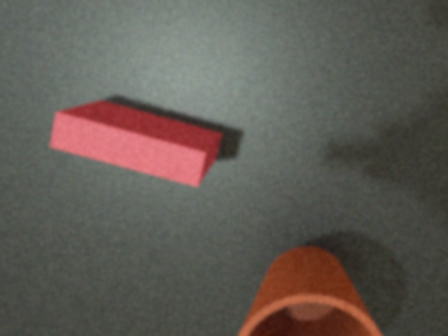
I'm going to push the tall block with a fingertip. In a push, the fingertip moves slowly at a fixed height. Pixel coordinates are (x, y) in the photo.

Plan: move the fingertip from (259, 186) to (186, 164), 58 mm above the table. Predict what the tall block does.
It slides along with almost no turn.
